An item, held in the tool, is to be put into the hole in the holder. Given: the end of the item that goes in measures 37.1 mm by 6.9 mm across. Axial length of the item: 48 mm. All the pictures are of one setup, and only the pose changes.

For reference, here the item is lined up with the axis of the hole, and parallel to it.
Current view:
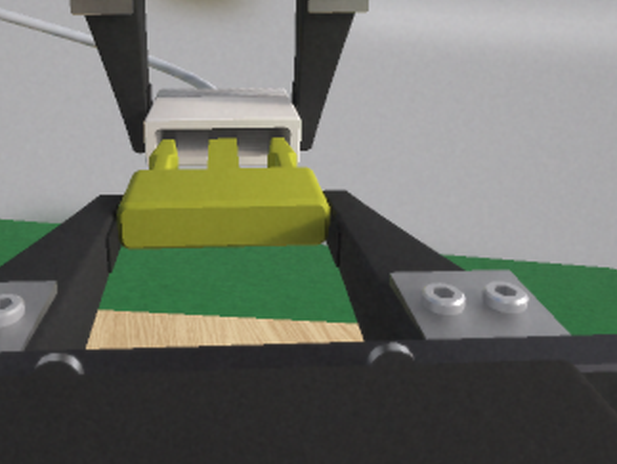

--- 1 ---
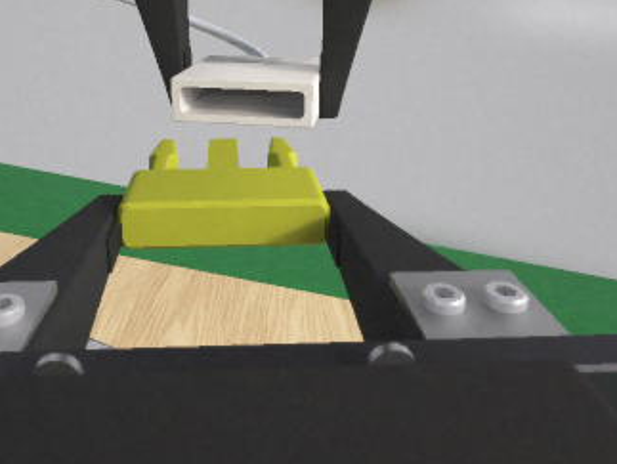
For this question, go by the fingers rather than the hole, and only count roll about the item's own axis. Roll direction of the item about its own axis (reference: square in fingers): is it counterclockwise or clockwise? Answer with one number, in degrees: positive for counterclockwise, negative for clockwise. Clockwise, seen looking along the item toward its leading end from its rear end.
0
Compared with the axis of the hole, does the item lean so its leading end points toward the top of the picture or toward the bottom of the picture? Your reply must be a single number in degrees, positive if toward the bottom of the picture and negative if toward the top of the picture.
1
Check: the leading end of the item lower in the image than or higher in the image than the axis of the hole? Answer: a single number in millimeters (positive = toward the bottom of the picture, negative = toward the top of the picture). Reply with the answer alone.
8
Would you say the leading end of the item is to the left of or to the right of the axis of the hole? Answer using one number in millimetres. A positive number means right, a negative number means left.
0

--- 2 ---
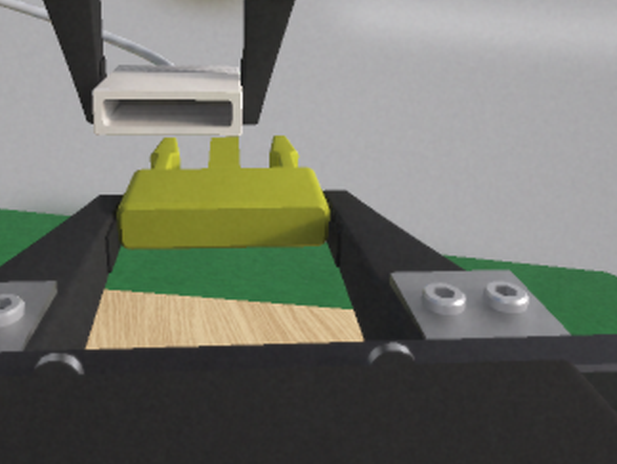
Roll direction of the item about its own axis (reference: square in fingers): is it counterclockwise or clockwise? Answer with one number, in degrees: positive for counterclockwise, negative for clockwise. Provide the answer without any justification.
0
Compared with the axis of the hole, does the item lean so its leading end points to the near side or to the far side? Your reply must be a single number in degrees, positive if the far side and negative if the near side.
-1
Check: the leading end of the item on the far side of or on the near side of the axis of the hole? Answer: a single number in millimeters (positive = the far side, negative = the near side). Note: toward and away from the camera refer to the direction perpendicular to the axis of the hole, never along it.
2
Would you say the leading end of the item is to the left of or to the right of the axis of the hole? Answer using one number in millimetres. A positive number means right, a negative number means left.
18

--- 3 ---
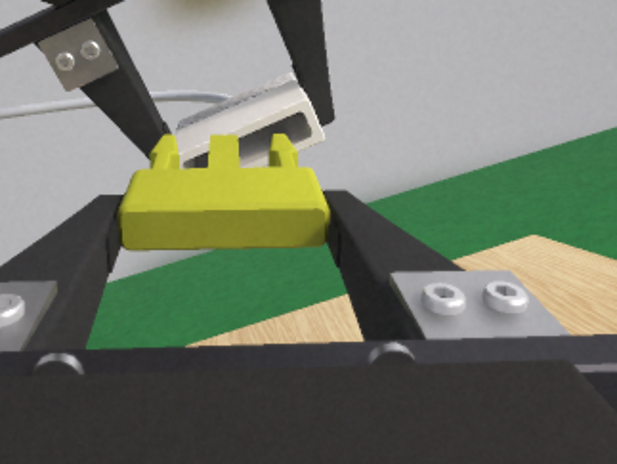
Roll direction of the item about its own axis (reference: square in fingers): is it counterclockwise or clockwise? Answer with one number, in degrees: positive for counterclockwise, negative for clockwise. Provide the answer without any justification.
0
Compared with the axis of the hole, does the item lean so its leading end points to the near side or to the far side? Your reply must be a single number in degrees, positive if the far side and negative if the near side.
-2
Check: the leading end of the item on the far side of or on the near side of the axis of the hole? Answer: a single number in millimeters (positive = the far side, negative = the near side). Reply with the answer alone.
-5
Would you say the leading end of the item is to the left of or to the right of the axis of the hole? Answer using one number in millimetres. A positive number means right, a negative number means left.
-6

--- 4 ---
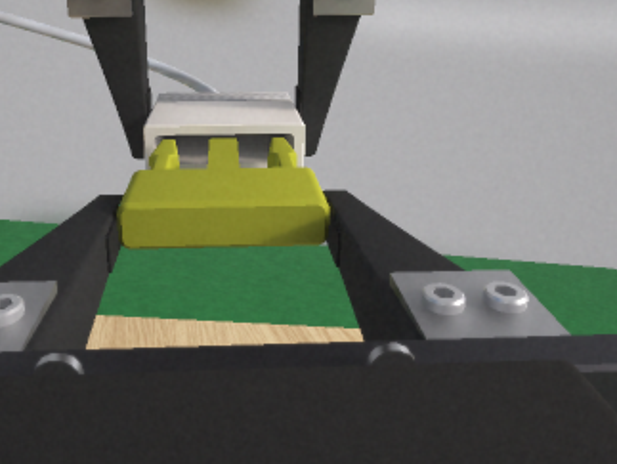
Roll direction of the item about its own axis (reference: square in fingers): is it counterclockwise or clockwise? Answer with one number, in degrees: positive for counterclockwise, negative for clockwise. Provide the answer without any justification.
0
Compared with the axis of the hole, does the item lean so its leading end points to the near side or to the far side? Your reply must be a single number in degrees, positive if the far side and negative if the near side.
0
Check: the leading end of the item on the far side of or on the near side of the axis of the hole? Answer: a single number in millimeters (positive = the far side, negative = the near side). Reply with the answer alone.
0
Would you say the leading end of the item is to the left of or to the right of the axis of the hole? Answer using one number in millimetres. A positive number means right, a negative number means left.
0

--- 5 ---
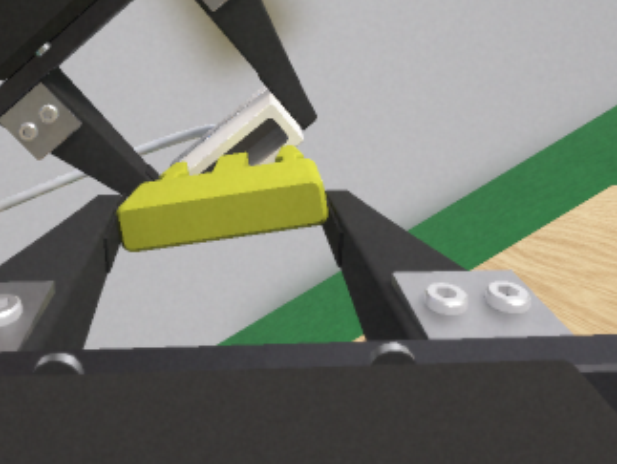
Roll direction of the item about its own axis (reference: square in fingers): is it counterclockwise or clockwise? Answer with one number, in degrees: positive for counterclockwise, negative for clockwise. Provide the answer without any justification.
9
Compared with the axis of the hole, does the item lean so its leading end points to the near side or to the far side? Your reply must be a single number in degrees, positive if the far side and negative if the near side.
4
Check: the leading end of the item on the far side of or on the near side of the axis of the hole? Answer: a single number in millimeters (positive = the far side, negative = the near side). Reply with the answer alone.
-2
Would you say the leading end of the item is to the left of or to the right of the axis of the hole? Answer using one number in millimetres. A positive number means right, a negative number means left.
2

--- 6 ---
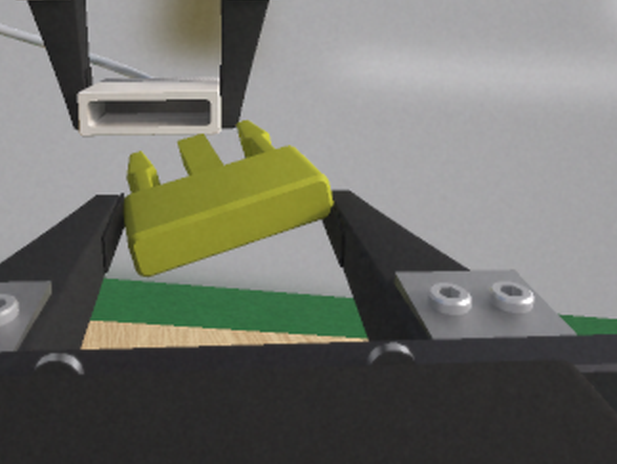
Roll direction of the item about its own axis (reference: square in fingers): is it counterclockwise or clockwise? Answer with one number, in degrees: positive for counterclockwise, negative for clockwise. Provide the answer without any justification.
12
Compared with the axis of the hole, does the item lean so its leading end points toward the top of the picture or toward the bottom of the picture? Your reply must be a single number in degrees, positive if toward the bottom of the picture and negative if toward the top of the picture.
-7
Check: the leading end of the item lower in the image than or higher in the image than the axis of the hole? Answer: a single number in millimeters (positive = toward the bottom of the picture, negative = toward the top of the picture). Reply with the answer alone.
5
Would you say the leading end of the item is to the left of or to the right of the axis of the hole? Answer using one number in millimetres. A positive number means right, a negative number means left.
15
